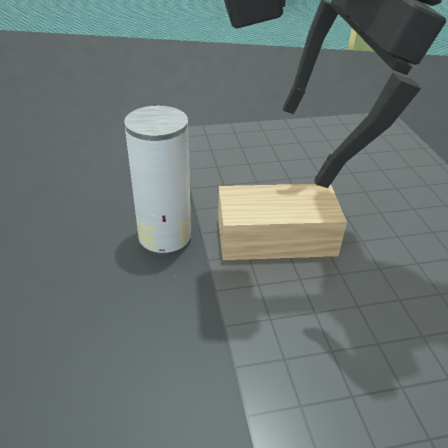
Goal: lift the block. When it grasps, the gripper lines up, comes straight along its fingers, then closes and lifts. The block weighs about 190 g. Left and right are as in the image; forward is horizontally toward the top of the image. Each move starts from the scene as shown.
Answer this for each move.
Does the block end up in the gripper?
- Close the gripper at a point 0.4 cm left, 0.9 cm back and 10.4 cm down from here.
No.
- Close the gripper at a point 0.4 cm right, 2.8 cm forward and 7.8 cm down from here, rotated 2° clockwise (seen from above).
No.
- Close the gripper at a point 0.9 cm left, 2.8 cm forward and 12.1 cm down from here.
Yes.
